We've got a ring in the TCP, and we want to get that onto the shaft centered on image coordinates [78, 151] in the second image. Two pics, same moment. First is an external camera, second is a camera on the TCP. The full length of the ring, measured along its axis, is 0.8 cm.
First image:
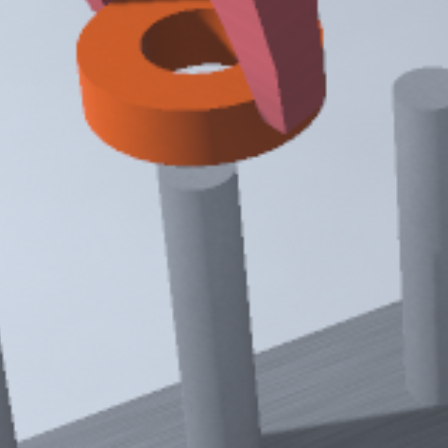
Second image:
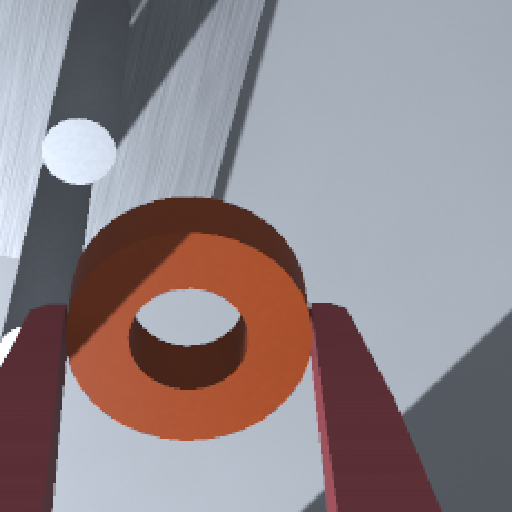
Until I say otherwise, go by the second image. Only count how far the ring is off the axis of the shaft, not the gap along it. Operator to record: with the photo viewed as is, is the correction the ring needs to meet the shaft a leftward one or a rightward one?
Leftward

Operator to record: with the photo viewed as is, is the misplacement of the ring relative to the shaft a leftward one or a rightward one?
Rightward

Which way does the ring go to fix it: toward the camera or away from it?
Toward the camera, 6.8 mm.

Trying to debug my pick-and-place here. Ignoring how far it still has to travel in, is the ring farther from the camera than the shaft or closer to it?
Farther

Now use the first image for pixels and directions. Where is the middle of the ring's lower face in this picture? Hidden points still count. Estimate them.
[205, 97]

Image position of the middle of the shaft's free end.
[196, 166]

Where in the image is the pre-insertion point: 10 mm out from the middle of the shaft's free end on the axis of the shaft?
[190, 102]

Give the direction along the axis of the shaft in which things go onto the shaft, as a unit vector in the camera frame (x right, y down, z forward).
[0.03, 0.82, 0.57]

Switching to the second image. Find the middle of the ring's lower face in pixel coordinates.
[188, 298]

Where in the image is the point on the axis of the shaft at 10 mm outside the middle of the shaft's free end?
[72, 189]

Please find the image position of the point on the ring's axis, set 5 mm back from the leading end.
[188, 323]

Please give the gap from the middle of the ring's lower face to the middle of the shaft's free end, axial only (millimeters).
22.1 mm

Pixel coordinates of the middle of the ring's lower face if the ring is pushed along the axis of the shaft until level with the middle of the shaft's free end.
[187, 202]

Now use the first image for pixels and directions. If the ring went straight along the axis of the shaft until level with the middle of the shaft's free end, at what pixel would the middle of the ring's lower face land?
[219, 244]

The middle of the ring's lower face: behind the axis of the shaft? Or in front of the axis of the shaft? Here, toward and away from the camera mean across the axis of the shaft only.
In front

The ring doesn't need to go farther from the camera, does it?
Yes, it does.
